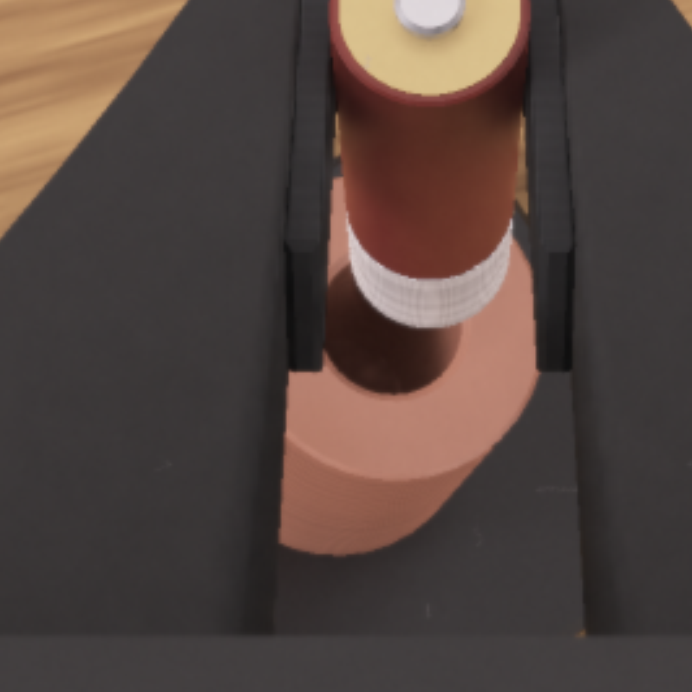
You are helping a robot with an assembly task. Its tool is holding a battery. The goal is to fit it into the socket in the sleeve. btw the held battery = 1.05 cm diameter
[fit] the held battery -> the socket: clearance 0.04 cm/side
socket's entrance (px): [391, 320]
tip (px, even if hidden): [429, 252]
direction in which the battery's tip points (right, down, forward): [0.00, 0.42, 0.91]
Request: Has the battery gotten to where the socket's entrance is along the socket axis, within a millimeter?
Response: no
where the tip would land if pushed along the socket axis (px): [352, 375]
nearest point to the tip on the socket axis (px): [474, 190]
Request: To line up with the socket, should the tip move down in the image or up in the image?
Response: up
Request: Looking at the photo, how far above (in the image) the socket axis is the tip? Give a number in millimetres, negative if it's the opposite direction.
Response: -4
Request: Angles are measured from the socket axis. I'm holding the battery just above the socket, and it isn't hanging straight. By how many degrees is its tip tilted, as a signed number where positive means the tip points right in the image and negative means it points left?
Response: 10°
